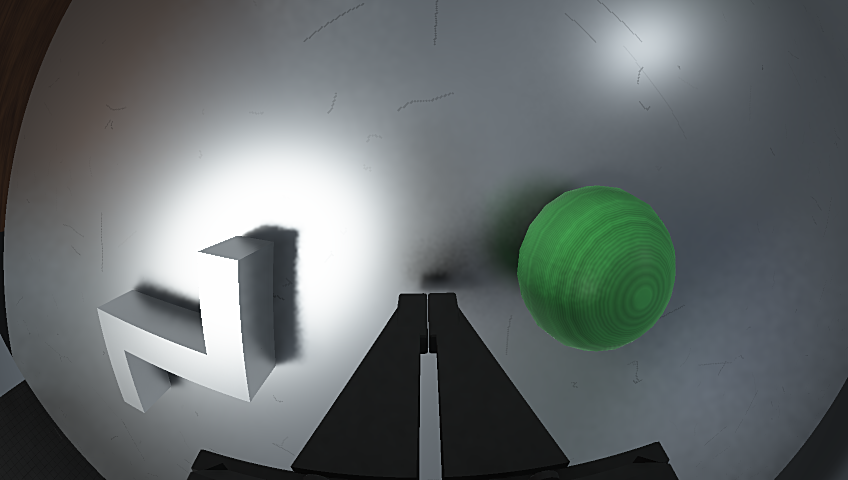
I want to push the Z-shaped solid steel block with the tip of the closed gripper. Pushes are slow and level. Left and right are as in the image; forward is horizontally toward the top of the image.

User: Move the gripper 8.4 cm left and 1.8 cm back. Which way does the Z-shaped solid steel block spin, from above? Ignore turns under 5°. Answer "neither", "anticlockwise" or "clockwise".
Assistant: neither

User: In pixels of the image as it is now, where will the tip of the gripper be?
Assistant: [228, 332]

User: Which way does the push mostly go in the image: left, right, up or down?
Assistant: left

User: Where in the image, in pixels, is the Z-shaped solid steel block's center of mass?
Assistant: [177, 338]

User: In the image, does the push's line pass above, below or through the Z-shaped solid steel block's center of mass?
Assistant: Through it

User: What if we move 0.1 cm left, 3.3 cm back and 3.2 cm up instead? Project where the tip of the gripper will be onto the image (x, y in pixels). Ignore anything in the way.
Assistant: [423, 434]

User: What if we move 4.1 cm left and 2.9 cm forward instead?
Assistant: [307, 220]

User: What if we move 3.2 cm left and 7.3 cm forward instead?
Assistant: [332, 88]
